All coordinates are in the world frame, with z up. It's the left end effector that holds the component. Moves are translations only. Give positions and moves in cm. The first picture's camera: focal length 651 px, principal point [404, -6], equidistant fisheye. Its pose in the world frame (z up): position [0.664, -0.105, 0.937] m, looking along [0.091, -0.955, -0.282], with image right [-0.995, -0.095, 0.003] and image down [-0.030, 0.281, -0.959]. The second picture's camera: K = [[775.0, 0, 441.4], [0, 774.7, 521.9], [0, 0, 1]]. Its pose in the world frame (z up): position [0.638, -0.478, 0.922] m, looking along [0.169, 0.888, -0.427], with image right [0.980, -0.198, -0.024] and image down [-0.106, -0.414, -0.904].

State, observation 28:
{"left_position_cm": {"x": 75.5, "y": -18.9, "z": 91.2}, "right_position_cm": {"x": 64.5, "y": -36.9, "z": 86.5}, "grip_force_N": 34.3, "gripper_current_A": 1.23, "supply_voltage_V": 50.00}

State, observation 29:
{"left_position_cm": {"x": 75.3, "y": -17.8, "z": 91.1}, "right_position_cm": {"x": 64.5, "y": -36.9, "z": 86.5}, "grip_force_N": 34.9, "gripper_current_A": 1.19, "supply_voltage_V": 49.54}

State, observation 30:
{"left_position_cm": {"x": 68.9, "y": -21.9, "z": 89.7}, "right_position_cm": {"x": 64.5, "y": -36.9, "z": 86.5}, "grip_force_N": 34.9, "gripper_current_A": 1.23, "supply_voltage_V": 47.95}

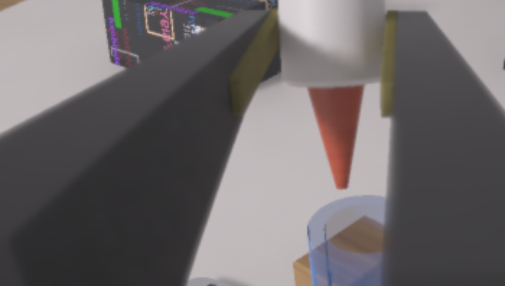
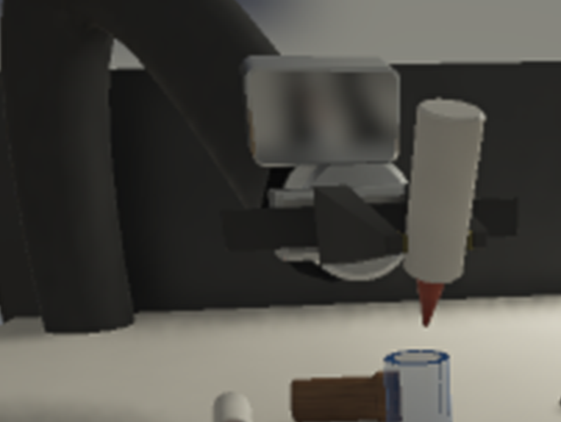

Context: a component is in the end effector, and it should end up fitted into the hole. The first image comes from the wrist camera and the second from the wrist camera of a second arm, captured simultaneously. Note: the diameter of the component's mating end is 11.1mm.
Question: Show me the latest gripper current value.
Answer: 1.23 A

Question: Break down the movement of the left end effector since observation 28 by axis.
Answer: {"x": -6.6, "y": -3.0, "z": -1.5}

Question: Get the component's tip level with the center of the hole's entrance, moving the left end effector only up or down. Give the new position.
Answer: {"x": 68.9, "y": -21.9, "z": 88.6}
